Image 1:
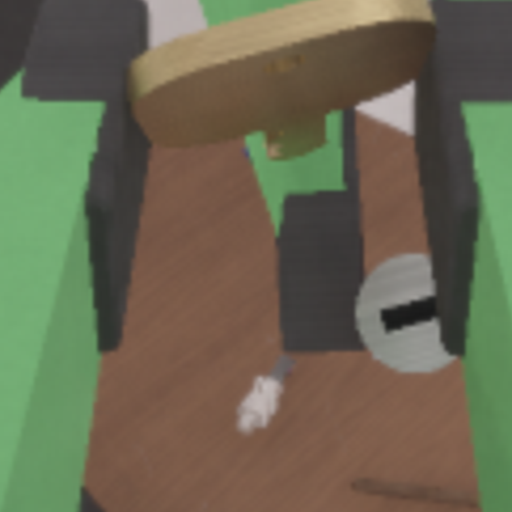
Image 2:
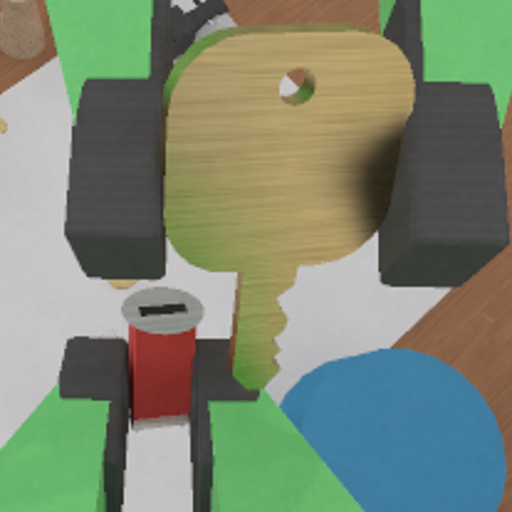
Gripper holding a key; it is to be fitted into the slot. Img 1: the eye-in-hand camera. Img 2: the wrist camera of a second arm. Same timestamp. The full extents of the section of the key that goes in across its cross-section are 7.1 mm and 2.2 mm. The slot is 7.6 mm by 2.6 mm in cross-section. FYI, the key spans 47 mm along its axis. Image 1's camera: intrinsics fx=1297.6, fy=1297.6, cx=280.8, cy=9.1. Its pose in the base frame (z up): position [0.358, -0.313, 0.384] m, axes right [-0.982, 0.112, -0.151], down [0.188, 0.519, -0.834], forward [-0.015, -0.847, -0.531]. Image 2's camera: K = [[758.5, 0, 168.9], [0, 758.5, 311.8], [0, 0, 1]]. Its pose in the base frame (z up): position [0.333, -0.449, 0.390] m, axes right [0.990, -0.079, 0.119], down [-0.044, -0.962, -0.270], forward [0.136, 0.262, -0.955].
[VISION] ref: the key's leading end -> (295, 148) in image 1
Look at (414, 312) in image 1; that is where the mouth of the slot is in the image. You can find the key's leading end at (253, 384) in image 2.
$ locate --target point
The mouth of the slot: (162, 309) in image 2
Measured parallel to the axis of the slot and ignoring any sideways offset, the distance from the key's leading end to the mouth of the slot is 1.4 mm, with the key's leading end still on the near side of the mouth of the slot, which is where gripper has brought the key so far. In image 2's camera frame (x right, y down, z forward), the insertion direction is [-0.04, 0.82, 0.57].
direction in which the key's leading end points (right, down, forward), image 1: [0.04, 0.31, 0.95]
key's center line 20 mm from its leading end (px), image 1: (289, 107)
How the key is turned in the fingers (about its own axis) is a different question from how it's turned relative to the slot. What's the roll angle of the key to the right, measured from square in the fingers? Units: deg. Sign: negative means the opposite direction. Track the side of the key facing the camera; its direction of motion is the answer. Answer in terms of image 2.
16
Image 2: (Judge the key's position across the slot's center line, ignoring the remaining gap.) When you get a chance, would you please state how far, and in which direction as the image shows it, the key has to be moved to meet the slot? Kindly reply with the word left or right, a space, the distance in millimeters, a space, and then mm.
left 14.1 mm
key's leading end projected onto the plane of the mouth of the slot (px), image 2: (252, 392)
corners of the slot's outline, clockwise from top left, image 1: (378, 310), (443, 292), (450, 315), (385, 333)
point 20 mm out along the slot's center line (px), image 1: (425, 294)
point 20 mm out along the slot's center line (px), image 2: (168, 195)
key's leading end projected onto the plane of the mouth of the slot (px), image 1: (295, 151)
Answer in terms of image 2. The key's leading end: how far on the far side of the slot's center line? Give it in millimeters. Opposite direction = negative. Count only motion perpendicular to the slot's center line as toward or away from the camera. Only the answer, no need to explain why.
-18.0
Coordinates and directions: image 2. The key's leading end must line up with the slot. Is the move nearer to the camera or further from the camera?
further
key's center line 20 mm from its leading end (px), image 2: (269, 258)
